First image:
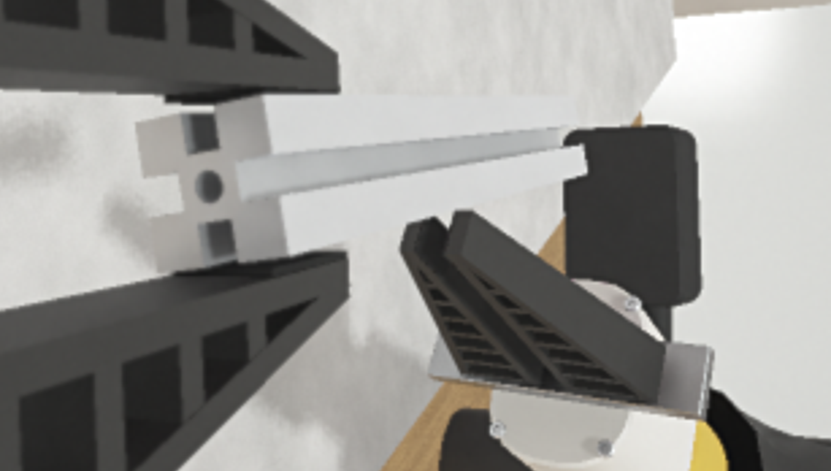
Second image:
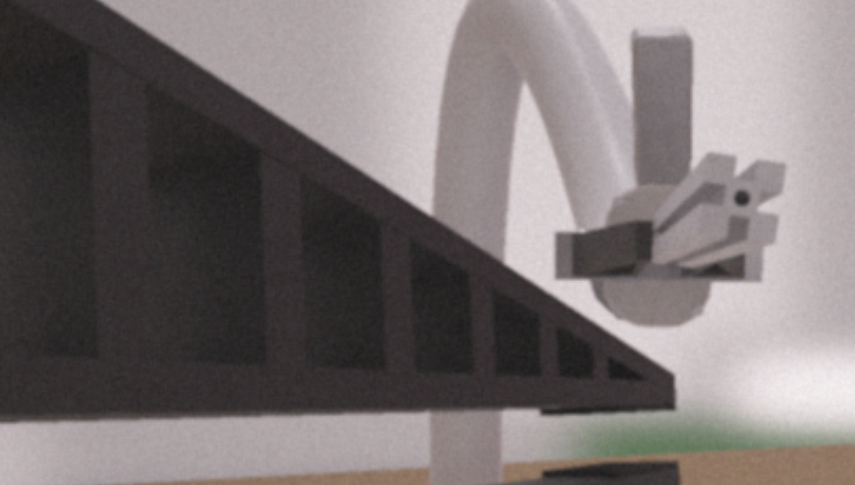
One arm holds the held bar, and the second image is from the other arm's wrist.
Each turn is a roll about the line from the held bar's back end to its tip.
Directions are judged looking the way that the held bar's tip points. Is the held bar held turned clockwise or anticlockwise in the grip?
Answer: Anticlockwise

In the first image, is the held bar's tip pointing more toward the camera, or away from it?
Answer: Away
